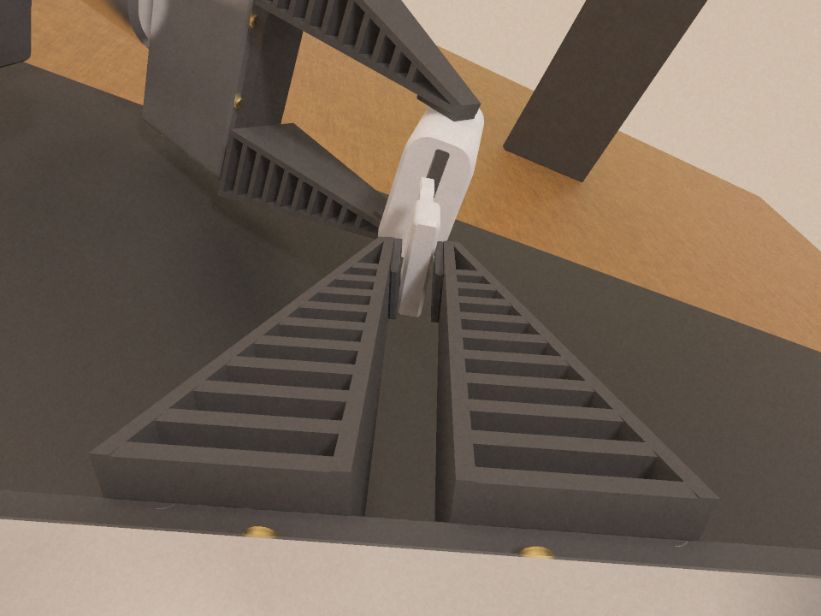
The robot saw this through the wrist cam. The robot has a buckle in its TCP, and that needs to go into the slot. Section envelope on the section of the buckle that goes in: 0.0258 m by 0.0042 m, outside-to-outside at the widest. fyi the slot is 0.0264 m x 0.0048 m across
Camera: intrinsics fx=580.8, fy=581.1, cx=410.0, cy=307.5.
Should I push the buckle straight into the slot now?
Not yet. Tilt the buckle's back end 7 degrees left, pivoting on its tip. Roll it 8 degrees clockwise, as seen from its back end. Shift the buckle 0.0052 m closer to the camera. Then push it straight in.
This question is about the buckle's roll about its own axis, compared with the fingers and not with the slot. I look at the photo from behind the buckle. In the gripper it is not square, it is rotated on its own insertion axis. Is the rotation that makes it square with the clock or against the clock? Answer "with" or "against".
against
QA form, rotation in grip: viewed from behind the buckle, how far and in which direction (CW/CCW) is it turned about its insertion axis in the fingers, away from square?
7° CW
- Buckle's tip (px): [420, 212]
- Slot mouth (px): [430, 187]
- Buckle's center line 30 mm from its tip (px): [417, 255]
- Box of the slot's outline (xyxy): [411, 148, 450, 224]
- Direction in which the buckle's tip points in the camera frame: [0.04, -0.54, 0.84]
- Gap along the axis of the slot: 0.0092 m
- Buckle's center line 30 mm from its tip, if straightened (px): [405, 252]
